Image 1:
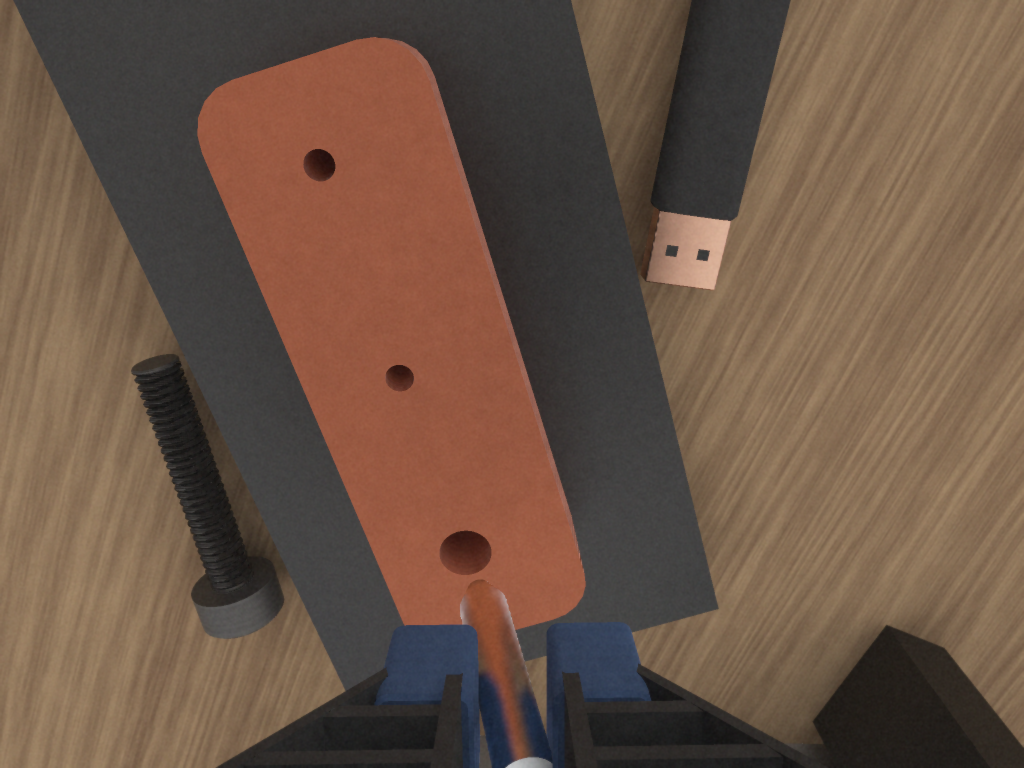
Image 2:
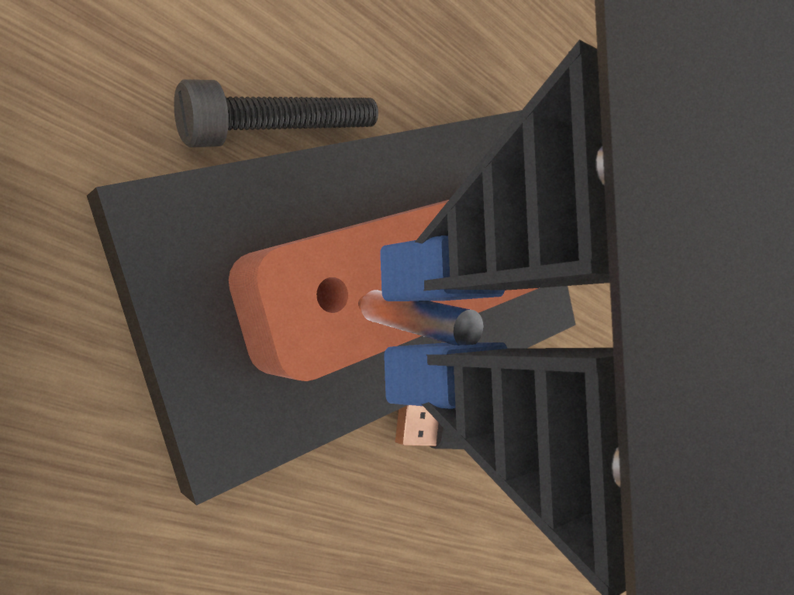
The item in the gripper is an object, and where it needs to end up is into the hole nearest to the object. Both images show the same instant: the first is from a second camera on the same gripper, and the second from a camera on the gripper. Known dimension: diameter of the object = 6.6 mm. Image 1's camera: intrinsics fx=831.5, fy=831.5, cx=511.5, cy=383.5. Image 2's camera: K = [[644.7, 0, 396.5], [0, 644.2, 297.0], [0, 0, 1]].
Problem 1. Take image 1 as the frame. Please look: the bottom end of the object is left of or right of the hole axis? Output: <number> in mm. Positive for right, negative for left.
+1.9
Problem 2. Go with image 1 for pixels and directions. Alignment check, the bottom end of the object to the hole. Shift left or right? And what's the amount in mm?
1.9 mm left
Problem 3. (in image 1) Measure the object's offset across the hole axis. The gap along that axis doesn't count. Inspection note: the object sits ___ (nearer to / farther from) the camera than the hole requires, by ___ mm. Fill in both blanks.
Nearer to, 1.5 mm
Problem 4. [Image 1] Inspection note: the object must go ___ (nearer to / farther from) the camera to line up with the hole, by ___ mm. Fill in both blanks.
Farther from, 1.5 mm
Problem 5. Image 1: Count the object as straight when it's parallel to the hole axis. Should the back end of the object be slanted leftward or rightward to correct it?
It should be slanted leftward.
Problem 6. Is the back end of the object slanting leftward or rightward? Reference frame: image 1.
It slants rightward.
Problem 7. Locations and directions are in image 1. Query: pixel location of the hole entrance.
[465, 553]
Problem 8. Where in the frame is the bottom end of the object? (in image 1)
[479, 589]
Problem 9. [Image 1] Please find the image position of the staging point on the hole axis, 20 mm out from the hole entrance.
[465, 638]
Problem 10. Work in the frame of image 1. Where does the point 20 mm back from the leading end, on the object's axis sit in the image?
[504, 689]
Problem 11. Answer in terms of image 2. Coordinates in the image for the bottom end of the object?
[365, 303]
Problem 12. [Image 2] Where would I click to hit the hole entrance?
[332, 295]
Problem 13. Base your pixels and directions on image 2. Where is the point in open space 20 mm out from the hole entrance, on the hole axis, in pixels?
[380, 293]
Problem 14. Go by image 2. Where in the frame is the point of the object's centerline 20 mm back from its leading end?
[420, 317]
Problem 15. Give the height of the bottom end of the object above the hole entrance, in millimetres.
11.5
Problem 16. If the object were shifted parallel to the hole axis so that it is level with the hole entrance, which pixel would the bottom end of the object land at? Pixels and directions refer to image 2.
[338, 303]
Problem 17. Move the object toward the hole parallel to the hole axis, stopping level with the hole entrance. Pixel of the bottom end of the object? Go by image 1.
[478, 544]
